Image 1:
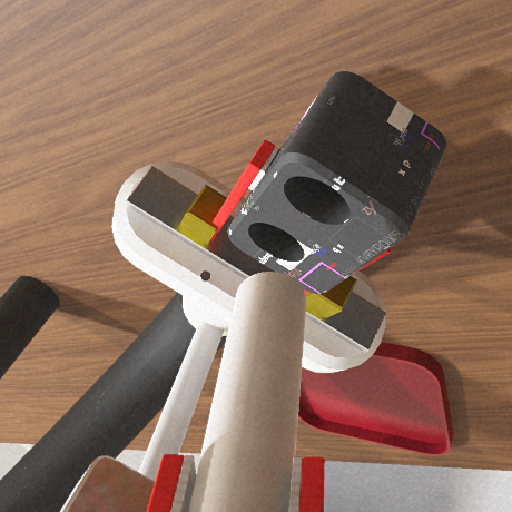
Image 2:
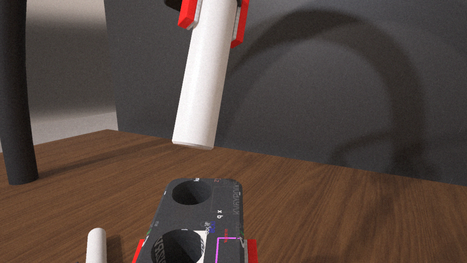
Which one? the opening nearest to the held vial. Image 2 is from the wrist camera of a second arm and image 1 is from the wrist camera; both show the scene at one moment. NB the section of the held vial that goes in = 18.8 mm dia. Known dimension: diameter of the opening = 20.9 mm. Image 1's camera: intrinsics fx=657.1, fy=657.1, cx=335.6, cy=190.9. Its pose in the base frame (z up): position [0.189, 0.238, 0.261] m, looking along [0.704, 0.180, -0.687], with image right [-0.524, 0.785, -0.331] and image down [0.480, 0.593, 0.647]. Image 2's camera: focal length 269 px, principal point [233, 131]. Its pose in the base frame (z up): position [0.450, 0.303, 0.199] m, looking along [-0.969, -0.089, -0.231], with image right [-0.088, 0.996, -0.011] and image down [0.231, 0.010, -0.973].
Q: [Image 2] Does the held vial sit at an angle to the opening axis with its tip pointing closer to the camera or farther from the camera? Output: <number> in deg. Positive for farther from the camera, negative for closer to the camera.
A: -30
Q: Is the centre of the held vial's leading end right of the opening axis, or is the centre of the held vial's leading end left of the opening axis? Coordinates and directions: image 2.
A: right
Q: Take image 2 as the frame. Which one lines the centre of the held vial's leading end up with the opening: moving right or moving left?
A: left
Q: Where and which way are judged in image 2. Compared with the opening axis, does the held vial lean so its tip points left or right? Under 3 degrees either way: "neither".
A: left
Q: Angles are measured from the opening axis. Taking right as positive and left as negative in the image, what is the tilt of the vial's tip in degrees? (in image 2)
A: -14°
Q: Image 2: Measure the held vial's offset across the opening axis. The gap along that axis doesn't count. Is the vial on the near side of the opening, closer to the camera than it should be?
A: Yes
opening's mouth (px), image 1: [316, 201]
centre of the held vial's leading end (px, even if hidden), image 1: [271, 297]
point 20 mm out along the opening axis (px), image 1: [285, 257]
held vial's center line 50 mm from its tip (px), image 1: [248, 455]
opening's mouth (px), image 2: [192, 191]
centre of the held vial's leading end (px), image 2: [192, 146]
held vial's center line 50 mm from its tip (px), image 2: [210, 43]
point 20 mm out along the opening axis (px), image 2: [189, 158]
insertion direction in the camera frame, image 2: [0.00, 0.91, 0.41]
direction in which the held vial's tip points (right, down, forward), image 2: [-0.16, 0.98, -0.13]
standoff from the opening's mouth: 29.3 mm
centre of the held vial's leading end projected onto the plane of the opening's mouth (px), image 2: [196, 199]
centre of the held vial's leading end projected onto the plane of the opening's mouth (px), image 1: [317, 214]
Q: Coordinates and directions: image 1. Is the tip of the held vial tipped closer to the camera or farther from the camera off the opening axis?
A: farther
